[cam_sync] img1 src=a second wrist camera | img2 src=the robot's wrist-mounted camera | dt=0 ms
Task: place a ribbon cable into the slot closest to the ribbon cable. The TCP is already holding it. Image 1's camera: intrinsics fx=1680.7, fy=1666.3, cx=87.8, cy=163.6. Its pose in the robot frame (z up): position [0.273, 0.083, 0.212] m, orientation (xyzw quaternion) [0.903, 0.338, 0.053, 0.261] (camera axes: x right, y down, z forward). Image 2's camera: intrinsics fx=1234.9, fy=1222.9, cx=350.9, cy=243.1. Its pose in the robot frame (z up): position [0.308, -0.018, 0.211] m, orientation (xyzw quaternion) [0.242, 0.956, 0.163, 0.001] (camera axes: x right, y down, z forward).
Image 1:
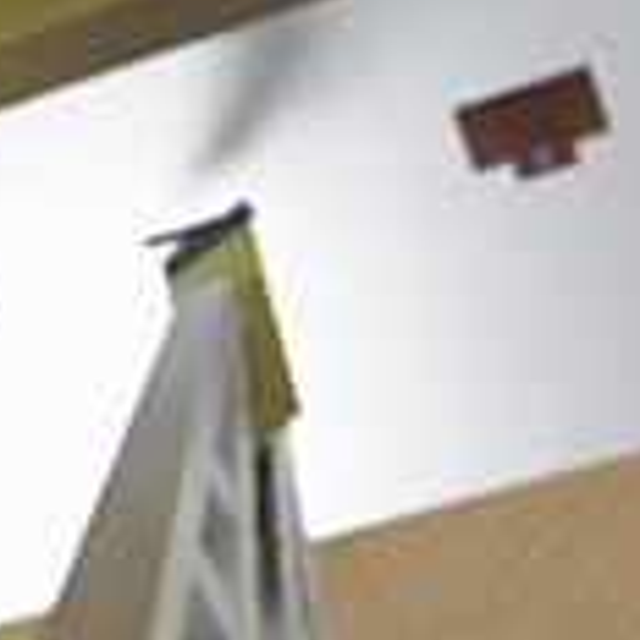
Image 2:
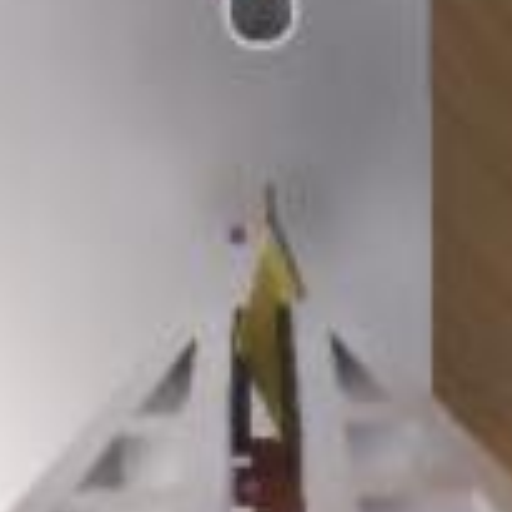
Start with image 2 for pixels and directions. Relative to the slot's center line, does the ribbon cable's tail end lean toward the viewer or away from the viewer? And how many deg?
Away, 7 degrees
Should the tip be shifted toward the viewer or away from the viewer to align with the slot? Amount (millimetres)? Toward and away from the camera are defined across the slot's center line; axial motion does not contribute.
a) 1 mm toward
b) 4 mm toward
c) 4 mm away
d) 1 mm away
a
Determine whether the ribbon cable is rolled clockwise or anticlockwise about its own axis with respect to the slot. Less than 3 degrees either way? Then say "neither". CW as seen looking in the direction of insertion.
Anticlockwise
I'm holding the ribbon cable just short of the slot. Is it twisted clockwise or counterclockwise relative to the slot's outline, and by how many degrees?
Counterclockwise, 18 degrees.
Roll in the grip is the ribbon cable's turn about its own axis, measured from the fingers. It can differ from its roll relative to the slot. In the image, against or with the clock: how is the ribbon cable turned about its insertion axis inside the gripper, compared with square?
against the clock
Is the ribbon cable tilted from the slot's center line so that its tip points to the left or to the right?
Right
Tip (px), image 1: (202, 228)
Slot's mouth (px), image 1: (198, 227)
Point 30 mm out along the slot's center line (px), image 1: (189, 439)
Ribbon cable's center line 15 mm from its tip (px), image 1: (227, 336)
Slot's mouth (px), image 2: (271, 233)
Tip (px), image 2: (288, 252)
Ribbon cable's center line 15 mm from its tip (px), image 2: (274, 318)
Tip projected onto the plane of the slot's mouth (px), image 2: (287, 243)
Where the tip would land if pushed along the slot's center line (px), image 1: (203, 209)
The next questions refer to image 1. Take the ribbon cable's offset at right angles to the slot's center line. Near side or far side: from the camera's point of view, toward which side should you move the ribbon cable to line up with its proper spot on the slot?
Far side
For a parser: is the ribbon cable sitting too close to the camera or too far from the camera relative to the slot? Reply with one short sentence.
It is too close to the camera.
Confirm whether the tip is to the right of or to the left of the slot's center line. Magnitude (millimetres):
0 mm
